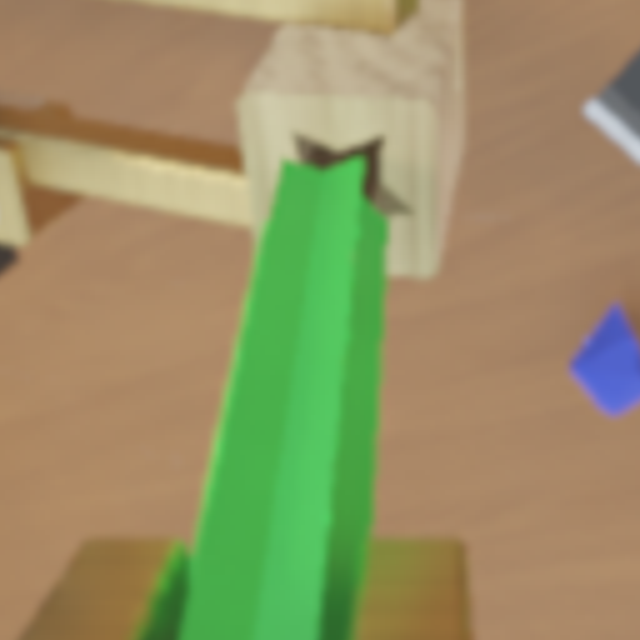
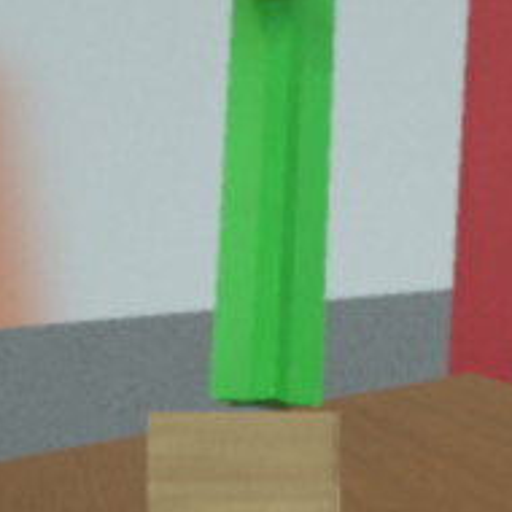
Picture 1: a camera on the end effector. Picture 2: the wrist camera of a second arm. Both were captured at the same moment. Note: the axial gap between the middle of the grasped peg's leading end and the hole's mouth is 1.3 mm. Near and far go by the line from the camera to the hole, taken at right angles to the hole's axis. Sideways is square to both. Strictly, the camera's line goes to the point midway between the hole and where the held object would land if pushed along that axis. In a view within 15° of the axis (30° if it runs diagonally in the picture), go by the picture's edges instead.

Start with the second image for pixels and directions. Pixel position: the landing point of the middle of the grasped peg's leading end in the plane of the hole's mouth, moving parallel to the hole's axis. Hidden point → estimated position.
(263, 412)
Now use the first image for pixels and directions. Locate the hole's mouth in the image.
(341, 188)
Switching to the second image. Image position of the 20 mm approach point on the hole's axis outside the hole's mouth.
(253, 298)
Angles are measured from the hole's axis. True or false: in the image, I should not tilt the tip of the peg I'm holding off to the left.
True
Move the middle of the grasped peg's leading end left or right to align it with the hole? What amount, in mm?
1.6 mm left
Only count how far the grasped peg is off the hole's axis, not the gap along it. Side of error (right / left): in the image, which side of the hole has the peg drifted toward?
Right
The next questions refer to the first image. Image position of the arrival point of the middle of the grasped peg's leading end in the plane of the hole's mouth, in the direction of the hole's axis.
(327, 199)
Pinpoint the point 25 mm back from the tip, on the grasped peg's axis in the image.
(311, 306)
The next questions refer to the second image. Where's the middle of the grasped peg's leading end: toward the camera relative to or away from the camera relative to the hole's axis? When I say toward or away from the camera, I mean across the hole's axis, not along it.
Toward
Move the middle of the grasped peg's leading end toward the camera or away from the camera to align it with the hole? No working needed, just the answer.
Away
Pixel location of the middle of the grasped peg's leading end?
(263, 404)
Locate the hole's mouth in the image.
(254, 412)
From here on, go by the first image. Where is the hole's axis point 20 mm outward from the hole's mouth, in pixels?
(314, 262)
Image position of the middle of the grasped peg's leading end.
(325, 204)
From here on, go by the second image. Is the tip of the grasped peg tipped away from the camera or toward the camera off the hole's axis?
Toward
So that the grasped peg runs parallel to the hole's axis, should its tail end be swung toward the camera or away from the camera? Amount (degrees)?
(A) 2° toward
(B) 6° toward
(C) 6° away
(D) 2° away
B
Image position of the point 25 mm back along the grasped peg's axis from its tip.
(270, 263)
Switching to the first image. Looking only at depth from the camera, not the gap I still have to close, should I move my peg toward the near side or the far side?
Toward the near side.
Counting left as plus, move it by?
-1.4 mm
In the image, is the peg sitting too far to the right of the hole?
No
